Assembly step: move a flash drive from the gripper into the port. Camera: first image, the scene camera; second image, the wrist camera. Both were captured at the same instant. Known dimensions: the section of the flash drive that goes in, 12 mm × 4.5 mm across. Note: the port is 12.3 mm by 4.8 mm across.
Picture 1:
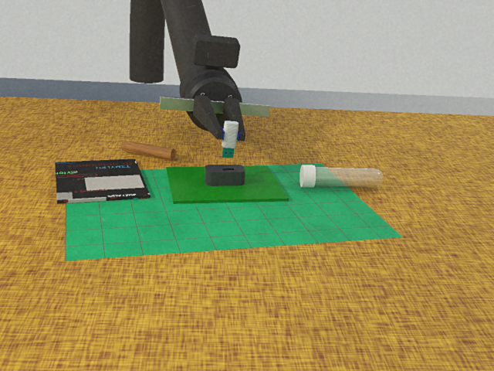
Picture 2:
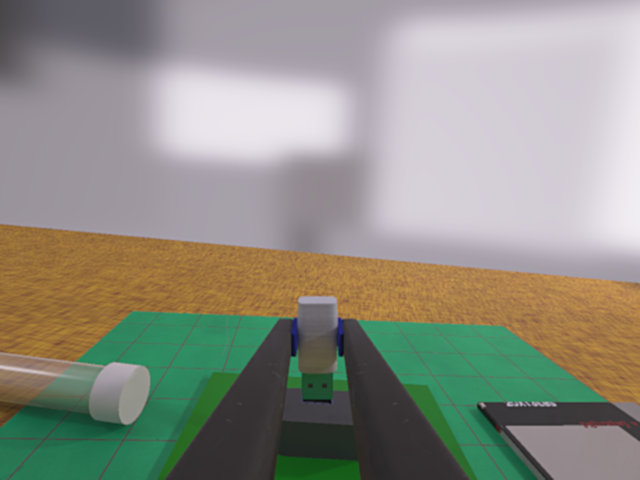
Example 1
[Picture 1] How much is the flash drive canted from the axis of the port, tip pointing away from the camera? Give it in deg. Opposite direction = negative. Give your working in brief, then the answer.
If it were straight, the flash drive would be seen about 71° from end-on
It's seen about 71° from end-on
Its upper end leans 71 - 71 = 0°
Final answer: 0

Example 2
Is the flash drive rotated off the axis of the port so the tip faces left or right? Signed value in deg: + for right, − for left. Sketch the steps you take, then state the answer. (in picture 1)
Tip at (227, 157)
30 mm back along its center line: (230, 130)
If it were straight, that would be at (228, 130)
The difference has a component of 2.0 px right
At about 0.95 px/mm, that's 2.0 / 0.95 = 2.1 mm
Its upper end leans asin(2.1 / 30) = 4° that way, so its tip points left
Final answer: -4

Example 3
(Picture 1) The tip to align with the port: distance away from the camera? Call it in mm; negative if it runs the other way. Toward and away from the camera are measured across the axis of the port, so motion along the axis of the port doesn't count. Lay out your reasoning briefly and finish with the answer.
Picture 1: tip at (227, 157), port at (228, 169)
Picture 2: tip at (317, 396), port at (317, 399)
Let g be the gap along the axis, d the offset away from picture 1's camera, and s the offset to the right in picture 1
s ≈ -1.7 mm
In picture 1 it looks 13.0 mm out along the axis: 0.94 g + 0.34 d = 13.0
In picture 2 it looks 1.2 mm out along the axis: 0.85 g - 0.52 d + 0.07 s = 1.2
Solving: g = 9.3 mm, d = 12.6 mm
Final answer: -12.6

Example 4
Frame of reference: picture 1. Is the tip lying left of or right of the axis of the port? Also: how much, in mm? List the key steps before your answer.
Tip at (227, 157), port at (228, 169)
Gap along the axis ≈ 9.2 mm
Pushed straight in, it lands at (227, 165)
Its miss has a component of 1.6 px left
Scale that way ≈ 0.94 px/mm
Offset = 1.6 / 0.94 = 1.7 mm
Final answer: 1.7 mm left
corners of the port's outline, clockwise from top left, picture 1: (222, 168), (233, 168), (234, 170), (223, 170)
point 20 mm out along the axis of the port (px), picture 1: (229, 151)
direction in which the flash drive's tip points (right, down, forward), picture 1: [-0.13, 0.92, 0.36]
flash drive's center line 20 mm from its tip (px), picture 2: (317, 347)
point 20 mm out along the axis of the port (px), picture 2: (320, 355)
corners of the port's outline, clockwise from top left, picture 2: (302, 395), (331, 397), (331, 404), (302, 402)
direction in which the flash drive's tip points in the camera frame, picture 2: [0.00, 0.99, 0.15]
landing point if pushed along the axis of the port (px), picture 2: (315, 418)
